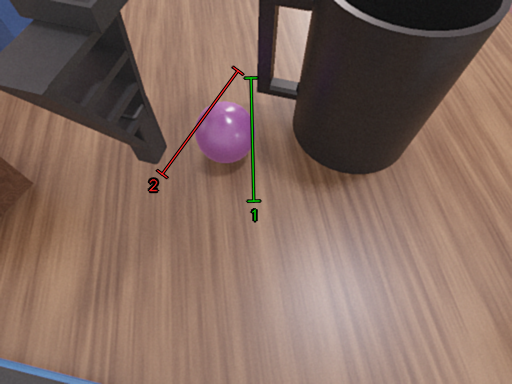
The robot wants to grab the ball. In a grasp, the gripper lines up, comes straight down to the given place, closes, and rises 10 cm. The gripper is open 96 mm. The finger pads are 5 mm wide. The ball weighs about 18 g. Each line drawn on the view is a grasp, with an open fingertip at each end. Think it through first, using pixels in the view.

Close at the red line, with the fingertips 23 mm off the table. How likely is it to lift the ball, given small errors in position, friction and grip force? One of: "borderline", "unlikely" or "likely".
Open fingertips: (162, 174) and (237, 70)
Way in: clear.
The fingers overlap it by 9 mm from their tips.
They meet a corner or a slope.
That's too steep for friction to hold.
Answer: unlikely
